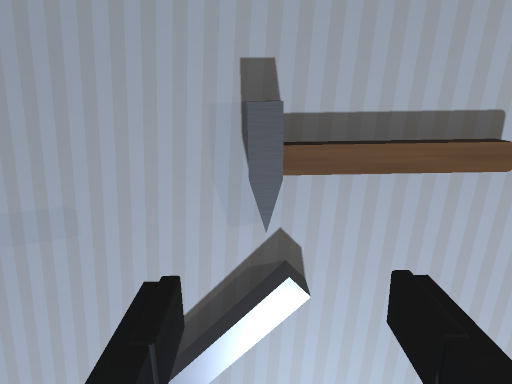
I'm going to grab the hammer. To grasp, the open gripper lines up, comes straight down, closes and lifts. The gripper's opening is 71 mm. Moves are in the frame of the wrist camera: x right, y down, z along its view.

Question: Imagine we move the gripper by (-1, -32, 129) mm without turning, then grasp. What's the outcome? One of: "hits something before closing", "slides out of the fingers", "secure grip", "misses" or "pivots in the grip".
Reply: secure grip

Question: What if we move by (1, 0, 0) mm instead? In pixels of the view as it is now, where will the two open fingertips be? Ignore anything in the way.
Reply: (184, 302) and (390, 296)

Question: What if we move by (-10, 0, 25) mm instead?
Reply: (172, 282) and (341, 278)

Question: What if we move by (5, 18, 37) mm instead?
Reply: (211, 314) and (368, 311)

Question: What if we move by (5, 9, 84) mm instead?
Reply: (222, 272) and (342, 269)
